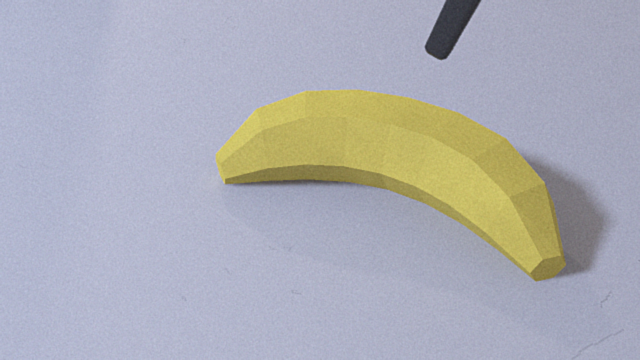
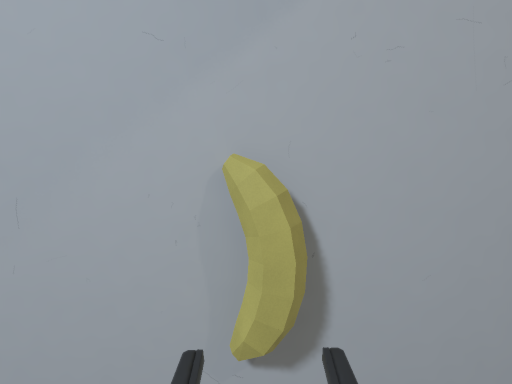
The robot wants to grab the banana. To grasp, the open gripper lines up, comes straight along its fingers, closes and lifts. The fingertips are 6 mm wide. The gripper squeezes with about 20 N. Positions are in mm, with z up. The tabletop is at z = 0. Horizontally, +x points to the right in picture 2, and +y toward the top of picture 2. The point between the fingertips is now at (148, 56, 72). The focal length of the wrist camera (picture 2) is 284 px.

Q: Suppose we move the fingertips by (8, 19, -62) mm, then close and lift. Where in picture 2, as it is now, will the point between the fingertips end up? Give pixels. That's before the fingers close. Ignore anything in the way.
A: (275, 258)

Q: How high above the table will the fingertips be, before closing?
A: 10 mm

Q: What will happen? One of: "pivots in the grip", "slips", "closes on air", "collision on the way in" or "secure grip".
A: secure grip

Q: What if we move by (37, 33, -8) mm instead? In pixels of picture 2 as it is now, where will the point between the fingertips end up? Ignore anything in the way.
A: (362, 254)

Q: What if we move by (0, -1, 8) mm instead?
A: (263, 372)

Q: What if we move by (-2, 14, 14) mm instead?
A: (256, 332)

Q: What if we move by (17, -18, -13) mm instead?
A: (305, 380)

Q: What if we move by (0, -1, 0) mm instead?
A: (262, 355)

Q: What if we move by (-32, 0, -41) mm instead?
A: (197, 306)

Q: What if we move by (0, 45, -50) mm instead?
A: (261, 214)

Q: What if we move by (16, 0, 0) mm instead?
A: (307, 353)
